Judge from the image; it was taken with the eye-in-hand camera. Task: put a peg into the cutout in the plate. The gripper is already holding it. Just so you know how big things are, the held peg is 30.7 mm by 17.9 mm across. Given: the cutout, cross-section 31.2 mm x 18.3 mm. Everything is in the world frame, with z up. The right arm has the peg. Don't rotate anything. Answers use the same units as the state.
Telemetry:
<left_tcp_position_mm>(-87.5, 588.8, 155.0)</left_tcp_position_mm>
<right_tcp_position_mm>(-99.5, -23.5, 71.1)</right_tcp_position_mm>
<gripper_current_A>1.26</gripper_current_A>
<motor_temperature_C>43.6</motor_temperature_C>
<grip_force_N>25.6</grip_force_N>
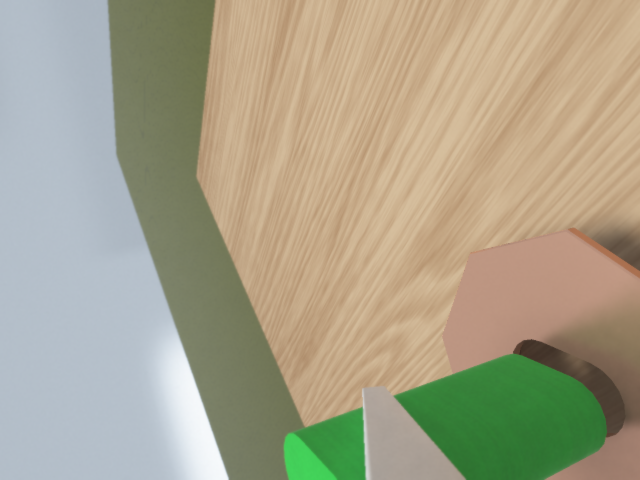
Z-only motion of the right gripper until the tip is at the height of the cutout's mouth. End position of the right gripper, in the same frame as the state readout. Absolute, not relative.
(-99.5, -23.5, 62.9)
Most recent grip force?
25.6 N
